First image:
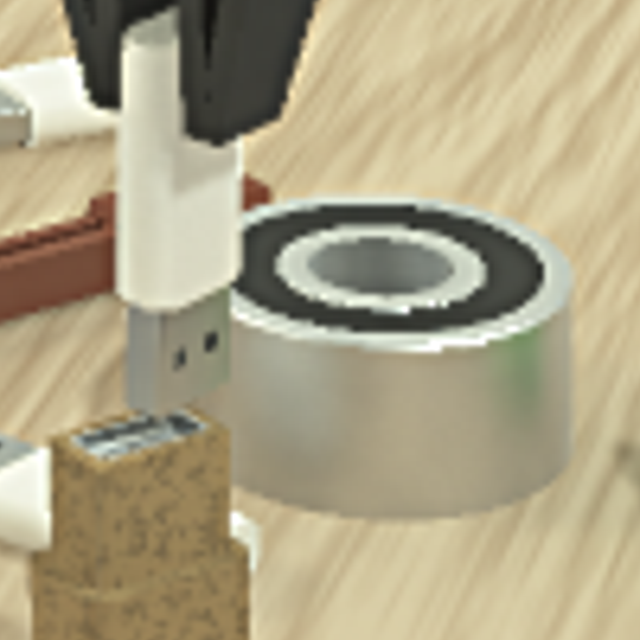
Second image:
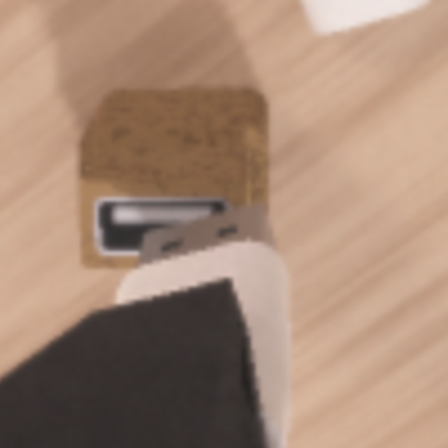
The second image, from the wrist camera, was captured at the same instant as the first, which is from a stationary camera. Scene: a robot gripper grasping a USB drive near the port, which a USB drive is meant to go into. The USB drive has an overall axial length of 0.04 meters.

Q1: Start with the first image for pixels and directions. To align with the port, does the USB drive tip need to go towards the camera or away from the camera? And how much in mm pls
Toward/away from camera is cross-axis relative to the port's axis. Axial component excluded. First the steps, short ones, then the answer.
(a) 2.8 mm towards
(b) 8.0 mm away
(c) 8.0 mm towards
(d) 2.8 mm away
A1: The first image: tip at (177, 395), port at (139, 433)
The second image: tip at (209, 237), port at (162, 226)
Let g be the gap along the axis, d the offset away from the first image's camera, and s the offset to the right in the first image
s ≈ 3.9 mm
In the first image it looks 3.8 mm out along the axis: 0.91 g + 0.42 d = 3.8
In the second image it looks -0.1 mm out along the axis: 0.36 g - 0.87 d + 0.34 s = -0.1
Solving: g = 2.9 mm, d = 2.8 mm
Final answer: a

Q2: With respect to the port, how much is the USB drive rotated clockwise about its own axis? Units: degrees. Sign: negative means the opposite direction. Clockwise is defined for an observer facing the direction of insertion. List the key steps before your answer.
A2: Across its tip, its midline runs from (160, 389) to (195, 402)
Matched to the port, that would run from (164, 387) to (191, 404)
So it's rolled about 16° counterclockwise
Final answer: -16

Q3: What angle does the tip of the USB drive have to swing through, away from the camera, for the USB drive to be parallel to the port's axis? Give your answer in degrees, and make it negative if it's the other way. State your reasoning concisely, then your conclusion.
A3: If it were straight, the USB drive would be seen about 66° from end-on
It's seen about 64° from end-on
Its back end leans 66 - 64 = 2° towards the camera, so its tip points away from the camera
Final answer: -2

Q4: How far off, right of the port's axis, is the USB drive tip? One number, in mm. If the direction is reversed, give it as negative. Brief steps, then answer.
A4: Tip at (177, 395), port at (139, 433)
Gap along the axis ≈ 2.8 mm
Pushed straight in, it lands at (177, 422)
Its miss has a component of 38.4 px right
Scale that way ≈ 9.87 px/mm
Offset = 38.4 / 9.87 = 3.9 mm
Final answer: 3.9
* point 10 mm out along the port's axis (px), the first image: (138, 339)
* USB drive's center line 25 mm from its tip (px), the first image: (180, 163)
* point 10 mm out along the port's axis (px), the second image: (152, 264)
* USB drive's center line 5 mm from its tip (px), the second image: (207, 257)
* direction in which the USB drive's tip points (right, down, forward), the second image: [0.11, -0.23, 0.97]
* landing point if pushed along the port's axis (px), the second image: (211, 226)

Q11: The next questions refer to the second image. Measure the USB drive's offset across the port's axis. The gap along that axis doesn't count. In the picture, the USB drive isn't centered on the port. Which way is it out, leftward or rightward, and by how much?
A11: Rightward, 4.7 mm

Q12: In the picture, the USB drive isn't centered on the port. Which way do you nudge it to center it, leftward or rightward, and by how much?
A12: Leftward, 4.7 mm
